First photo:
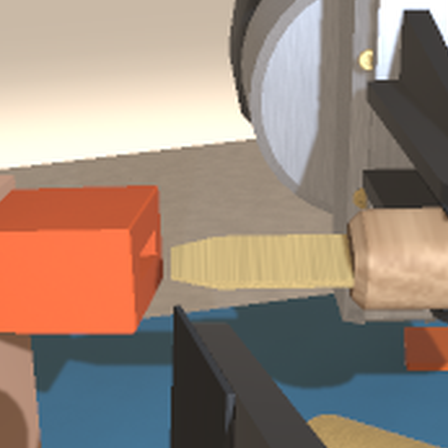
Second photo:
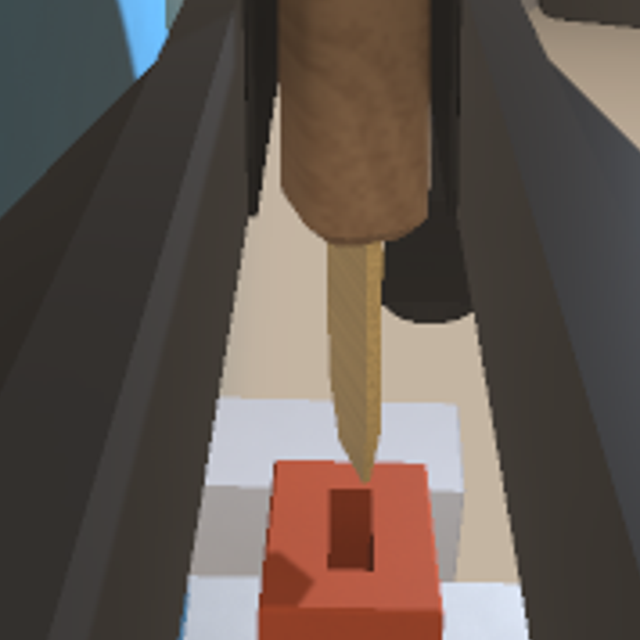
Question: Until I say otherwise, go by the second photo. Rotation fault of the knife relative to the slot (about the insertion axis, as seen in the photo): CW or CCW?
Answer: CCW

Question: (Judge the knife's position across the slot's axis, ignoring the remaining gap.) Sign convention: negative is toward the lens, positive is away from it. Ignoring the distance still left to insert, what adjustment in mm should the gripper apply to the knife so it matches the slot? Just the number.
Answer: -5

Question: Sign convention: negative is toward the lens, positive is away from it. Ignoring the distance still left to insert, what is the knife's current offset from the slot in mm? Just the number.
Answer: 5

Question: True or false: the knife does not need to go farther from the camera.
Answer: True

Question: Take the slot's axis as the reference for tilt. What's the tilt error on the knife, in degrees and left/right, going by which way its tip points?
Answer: 2° right

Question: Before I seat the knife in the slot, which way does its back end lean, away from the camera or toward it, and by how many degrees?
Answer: Toward the camera, by 8 degrees.

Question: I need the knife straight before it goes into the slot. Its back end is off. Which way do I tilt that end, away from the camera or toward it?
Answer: Away from the camera.

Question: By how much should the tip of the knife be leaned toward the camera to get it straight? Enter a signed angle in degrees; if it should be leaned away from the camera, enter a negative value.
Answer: 8°
